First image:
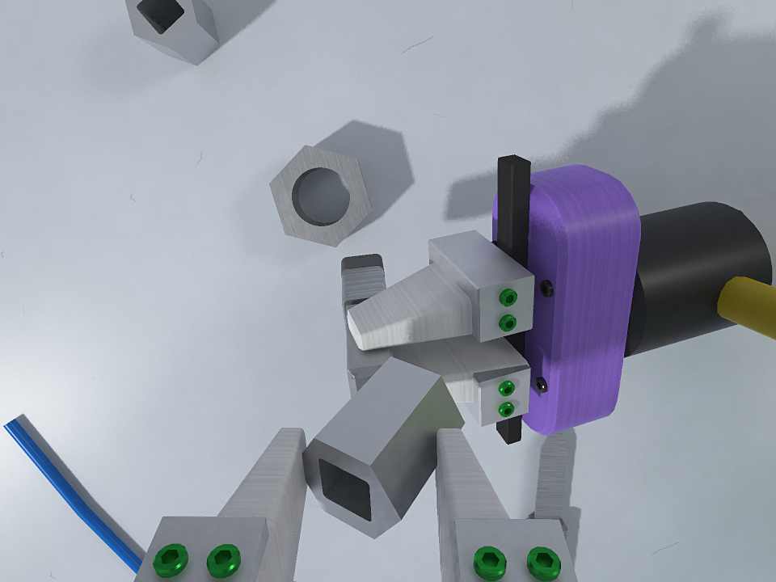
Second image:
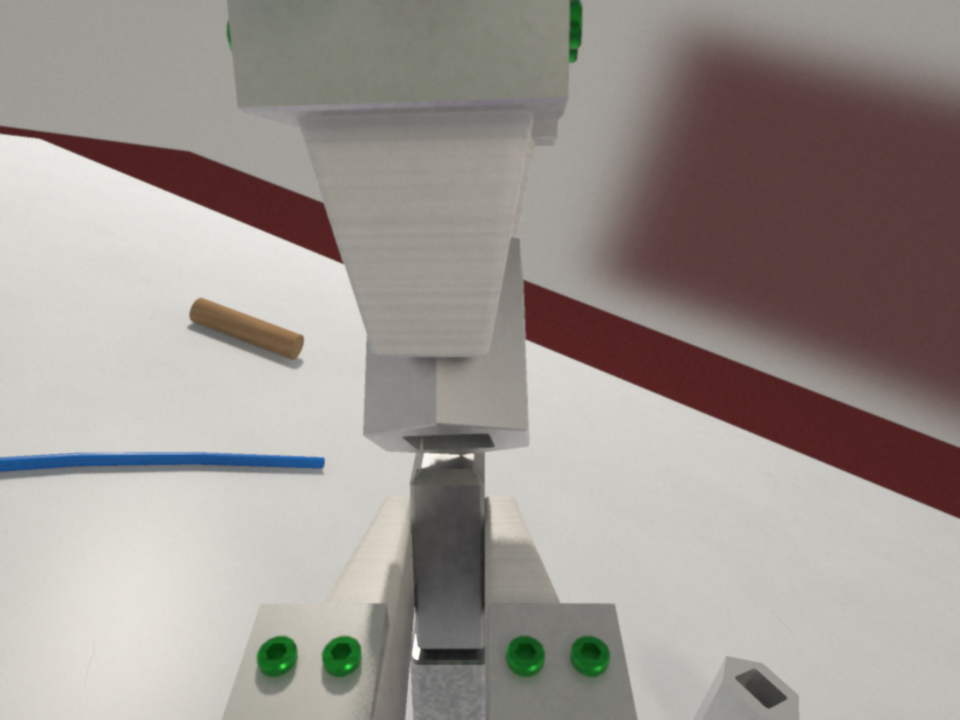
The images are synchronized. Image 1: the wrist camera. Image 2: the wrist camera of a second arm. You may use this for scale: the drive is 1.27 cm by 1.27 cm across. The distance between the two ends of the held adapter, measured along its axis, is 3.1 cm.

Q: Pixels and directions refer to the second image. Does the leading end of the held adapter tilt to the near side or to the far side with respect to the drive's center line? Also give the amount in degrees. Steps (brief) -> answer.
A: If it were straight, the held adapter would be seen about 63° from end-on
It's seen about 100° from end-on
Its tail end leans 100 - 63 = 37° to the far side, so its leading end points to the near side
=> near side, 37°

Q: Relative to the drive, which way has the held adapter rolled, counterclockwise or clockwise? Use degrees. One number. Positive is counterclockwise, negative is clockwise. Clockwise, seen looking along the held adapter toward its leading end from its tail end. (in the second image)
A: -5

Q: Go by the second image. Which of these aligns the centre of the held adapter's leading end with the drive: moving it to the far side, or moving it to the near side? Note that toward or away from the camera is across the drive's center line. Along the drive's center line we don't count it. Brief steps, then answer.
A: The second image: leading end at (450, 442), drive at (448, 456)
The first image: leading end at (415, 401), drive at (373, 389)
Let g be the gap along the axis, d the offset away from the second image's camera, and s the offset to the right in the second image
s ≈ 0.4 mm
In the second image it looks 2.2 mm out along the axis: 0.88 g + 0.47 d = 2.2
In the first image it looks 10.6 mm across the axis (right is positive): -1.0 d - 0.1 s = 10.6
Solving: g = 8.2 mm, d = -10.6 mm
=> far side
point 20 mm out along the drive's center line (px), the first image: (377, 443)
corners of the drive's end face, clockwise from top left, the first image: (351, 376), (390, 371), (394, 402), (356, 407)
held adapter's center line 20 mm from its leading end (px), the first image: (372, 455)
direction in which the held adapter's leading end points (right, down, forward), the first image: [0.52, -0.46, 0.72]
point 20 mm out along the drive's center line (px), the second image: (446, 348)
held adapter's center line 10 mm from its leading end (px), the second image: (450, 380)
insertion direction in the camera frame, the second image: [0.00, 0.94, 0.33]
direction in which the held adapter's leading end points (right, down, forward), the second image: [0.02, 0.95, -0.30]
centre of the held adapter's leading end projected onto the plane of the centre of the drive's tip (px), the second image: (451, 488)
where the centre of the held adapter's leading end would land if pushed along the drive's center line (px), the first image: (411, 381)

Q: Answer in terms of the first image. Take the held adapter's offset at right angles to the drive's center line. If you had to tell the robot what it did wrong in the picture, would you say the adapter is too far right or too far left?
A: I'd say it's too far right.

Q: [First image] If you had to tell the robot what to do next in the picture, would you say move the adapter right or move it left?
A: I'd say move it left.

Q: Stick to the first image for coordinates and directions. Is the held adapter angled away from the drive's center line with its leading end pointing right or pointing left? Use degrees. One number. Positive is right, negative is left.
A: +36

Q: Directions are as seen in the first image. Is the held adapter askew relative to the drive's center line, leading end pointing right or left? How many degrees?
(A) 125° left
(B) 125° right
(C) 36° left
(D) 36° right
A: D
